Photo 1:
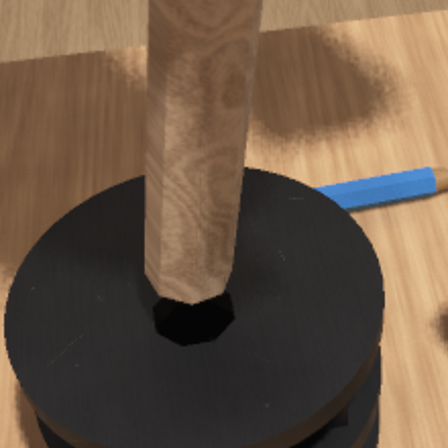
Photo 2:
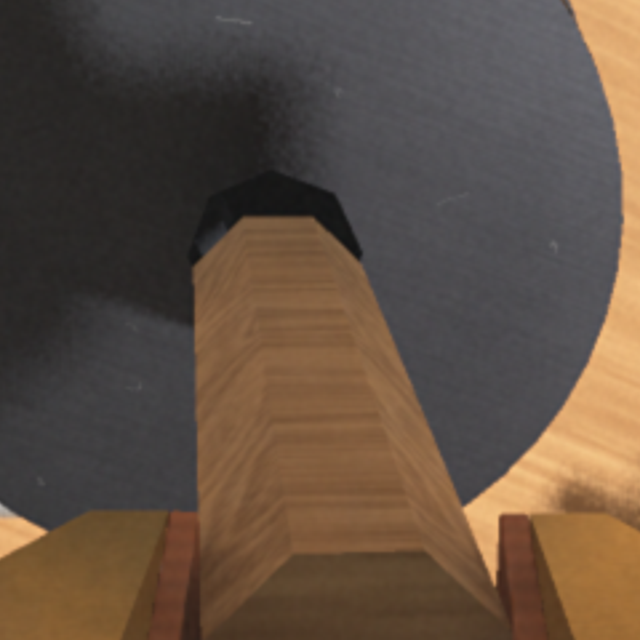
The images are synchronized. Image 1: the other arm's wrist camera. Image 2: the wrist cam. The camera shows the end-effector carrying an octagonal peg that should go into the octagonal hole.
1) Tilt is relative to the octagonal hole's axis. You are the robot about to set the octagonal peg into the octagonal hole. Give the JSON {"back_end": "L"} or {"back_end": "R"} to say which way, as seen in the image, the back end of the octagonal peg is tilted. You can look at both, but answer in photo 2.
{"back_end": "R"}

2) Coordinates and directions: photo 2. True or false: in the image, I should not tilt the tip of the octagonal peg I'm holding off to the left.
True

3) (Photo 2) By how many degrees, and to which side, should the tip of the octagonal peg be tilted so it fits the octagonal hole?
4° to the right

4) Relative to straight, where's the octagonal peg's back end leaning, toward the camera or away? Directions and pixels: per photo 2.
It's leaning toward the camera.

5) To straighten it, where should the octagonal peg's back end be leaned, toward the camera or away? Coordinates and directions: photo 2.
It should be leaned away from the camera.

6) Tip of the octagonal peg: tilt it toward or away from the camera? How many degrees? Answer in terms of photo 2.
Toward, 9°

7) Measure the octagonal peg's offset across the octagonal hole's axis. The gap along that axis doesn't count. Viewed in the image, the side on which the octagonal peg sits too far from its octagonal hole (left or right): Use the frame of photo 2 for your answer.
Right

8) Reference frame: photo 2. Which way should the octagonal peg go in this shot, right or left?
It should go left.

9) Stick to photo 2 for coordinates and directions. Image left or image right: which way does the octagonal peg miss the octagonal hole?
Image right
